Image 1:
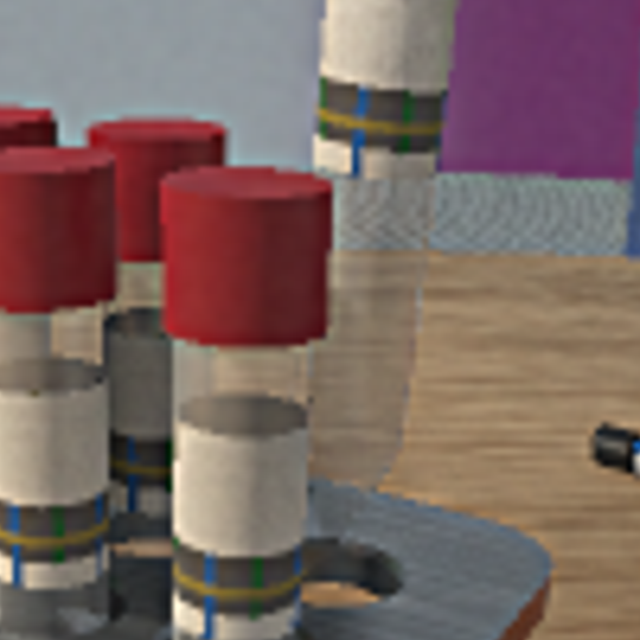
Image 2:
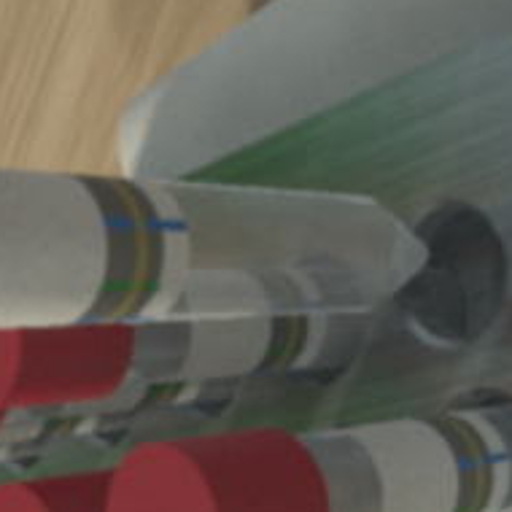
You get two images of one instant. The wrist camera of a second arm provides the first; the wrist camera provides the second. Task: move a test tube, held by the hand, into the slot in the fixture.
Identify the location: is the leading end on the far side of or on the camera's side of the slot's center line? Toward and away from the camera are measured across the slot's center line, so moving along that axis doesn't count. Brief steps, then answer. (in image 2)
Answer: Image 2: leading end at (416, 255), slot at (447, 273)
Image 1: leading end at (333, 531), slot at (329, 570)
Let g be the gap along the axis, d the offset away from image 2's camera, and s the offset downward in image 2
s ≈ -1.9 mm
In image 2 it looks 3.1 mm out along the axis: 0.62 g + 0.78 d + 0.01 s = 3.1
In image 1 it looks 4.0 mm out along the axis: 0.9 g + 0.27 d - 0.34 s = 4.0
Solving: g = 3.3 mm, d = 1.4 mm
Final answer: far side

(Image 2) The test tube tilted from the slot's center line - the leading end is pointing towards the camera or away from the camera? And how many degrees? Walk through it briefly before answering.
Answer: Leading end at (416, 255)
30 mm back along its center line: (206, 251)
If it were straight, that would be at (190, 254)
The difference has a component of 15.8 px towards the camera
At about 7.98 px/mm, that's 15.8 / 7.98 = 2.0 mm
Its back end leans asin(2.0 / 30) = 4° that way, so its leading end points away from the camera
Final answer: away, 4 degrees

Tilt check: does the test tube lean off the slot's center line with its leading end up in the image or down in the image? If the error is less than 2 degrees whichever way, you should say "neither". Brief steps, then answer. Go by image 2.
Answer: Leading end at (416, 255)
30 mm back along its center line: (206, 251)
If it were straight, that would be at (190, 254)
The difference has a component of 2.7 px up in the image
At about 11.93 px/mm, that's 2.7 / 11.93 = 0.2 mm
Its back end leans asin(0.2 / 30) = 0° that way
Final answer: neither
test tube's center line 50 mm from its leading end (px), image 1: (388, 33)
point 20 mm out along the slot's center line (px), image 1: (341, 381)
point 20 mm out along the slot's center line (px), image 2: (312, 275)
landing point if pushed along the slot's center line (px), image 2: (437, 255)
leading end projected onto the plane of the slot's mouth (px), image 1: (331, 560)
